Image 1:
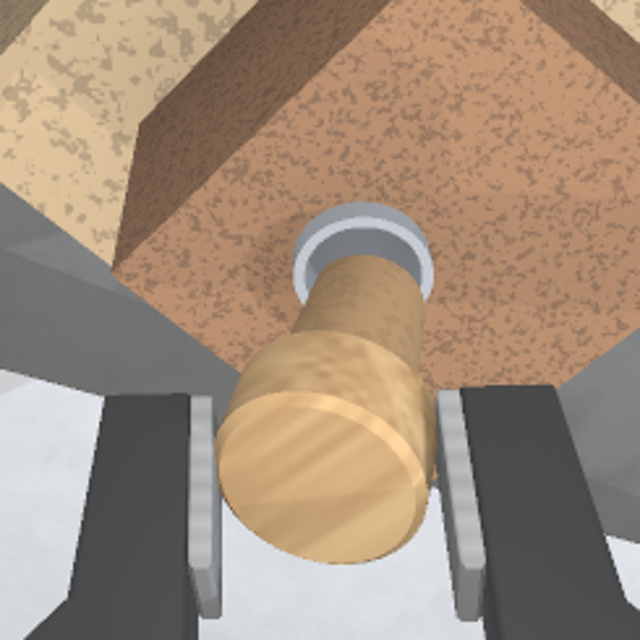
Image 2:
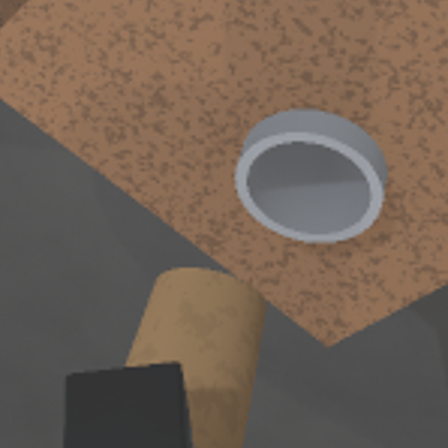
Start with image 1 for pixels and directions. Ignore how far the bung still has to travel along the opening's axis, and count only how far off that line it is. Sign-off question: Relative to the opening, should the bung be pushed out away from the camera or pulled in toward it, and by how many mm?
Out away from the camera, 8.0 mm
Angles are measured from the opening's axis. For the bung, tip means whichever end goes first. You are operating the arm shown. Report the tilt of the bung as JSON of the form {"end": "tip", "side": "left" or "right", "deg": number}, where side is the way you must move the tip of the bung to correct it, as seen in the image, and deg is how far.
{"end": "tip", "side": "left", "deg": 13}
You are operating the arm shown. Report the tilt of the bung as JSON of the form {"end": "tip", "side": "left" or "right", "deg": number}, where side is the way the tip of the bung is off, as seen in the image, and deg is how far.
{"end": "tip", "side": "right", "deg": 13}
